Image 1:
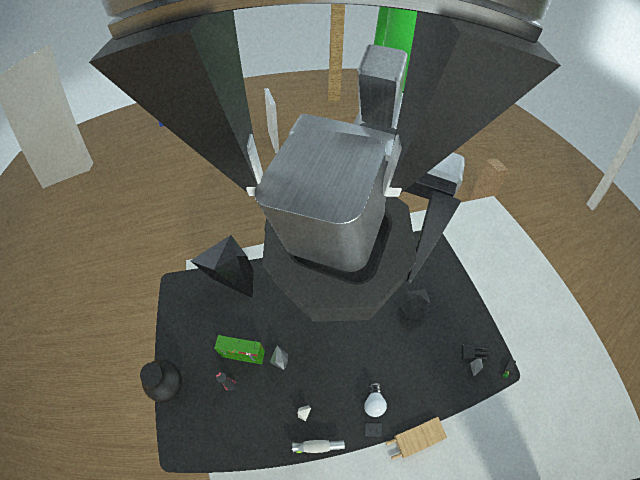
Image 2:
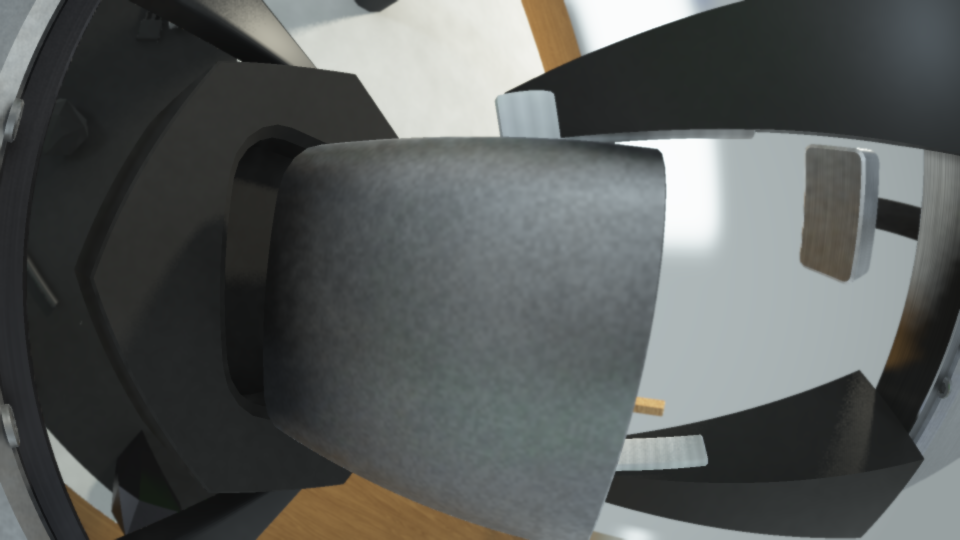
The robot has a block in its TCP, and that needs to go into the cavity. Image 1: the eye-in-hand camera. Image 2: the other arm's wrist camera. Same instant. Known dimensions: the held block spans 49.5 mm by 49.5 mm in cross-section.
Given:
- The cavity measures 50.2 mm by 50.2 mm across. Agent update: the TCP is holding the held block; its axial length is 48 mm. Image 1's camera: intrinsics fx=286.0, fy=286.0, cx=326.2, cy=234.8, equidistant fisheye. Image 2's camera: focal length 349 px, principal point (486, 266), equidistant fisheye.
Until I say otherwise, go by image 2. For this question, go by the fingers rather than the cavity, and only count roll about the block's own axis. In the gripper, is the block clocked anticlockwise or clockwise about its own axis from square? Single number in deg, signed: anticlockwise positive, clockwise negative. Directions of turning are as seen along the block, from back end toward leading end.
-22
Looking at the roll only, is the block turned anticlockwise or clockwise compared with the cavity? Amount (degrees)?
0 degrees
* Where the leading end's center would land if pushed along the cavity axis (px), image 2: (333, 291)
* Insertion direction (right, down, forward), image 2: [-0.95, -0.02, 0.32]
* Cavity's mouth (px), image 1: (341, 234)
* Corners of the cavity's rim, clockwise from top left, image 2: (250, 121), (401, 185), (395, 366), (239, 420)
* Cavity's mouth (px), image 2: (332, 274)
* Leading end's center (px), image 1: (335, 225)
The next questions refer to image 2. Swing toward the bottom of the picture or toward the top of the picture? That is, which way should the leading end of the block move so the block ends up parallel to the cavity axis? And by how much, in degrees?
Down, 7 degrees
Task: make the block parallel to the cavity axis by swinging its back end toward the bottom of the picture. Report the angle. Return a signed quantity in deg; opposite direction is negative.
-7
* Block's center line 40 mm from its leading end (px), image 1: (323, 179)
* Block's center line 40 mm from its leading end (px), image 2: (575, 336)
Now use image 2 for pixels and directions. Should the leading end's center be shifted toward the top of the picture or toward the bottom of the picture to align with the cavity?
Up
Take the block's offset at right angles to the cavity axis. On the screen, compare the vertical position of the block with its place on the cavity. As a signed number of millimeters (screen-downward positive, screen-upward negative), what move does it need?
-3.6 mm
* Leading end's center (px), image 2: (366, 294)
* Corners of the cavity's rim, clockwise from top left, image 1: (318, 190), (393, 212), (367, 286), (285, 256)
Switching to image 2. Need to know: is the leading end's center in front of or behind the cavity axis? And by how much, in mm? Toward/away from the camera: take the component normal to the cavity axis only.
Behind, 0.5 mm
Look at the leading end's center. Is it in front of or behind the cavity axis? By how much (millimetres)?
Behind, 0.5 mm
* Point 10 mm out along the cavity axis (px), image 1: (341, 225)
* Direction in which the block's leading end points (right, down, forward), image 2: [-0.94, -0.14, 0.32]
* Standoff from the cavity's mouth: 9.3 mm
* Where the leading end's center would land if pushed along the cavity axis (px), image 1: (335, 232)
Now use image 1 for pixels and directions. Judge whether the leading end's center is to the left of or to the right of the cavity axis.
Left
